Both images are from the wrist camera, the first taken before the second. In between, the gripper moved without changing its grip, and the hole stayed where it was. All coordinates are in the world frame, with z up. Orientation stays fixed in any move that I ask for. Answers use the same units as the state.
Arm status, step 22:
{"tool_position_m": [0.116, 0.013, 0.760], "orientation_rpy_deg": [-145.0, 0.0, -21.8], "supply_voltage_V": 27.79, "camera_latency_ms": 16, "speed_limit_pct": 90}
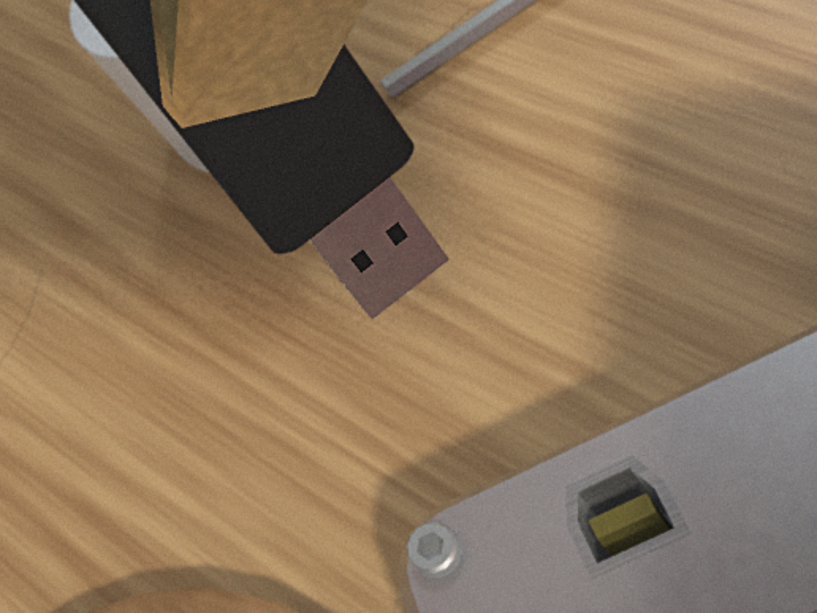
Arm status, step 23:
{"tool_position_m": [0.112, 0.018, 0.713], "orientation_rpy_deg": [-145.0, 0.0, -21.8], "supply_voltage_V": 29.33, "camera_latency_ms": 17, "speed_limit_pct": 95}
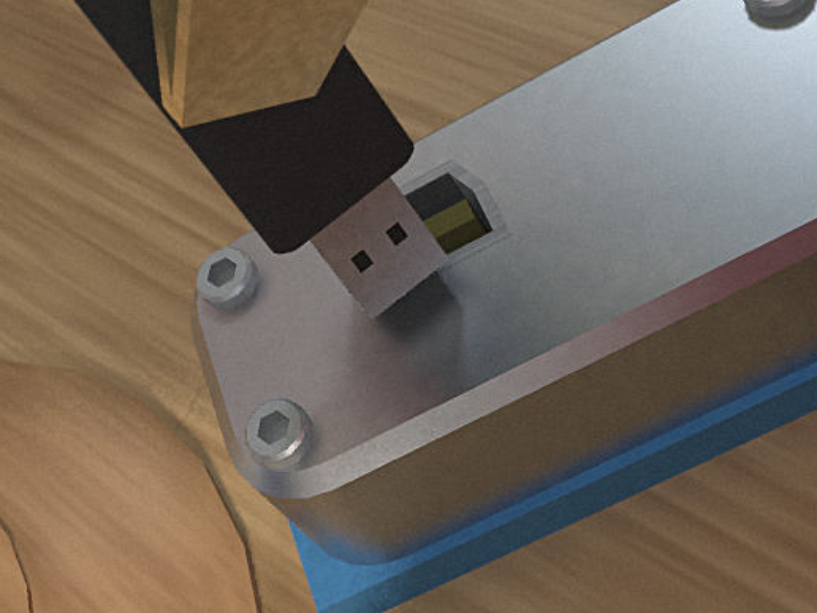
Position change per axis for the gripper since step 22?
[-0.004, 0.005, -0.047]

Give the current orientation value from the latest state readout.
[-145.0, 0.0, -21.8]
